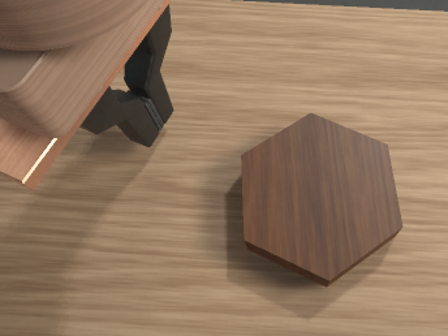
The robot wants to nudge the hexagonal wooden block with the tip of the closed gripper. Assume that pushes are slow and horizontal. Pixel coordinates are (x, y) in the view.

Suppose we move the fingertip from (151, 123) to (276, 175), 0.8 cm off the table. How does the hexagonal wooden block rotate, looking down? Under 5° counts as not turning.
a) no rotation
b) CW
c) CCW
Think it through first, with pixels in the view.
In the view, it goes mostly right.
The center of mass is at (318, 196).
The push's line passes through the center of mass.
Pushing right, through the center of mass, slides it with almost no turn.
Answer: a
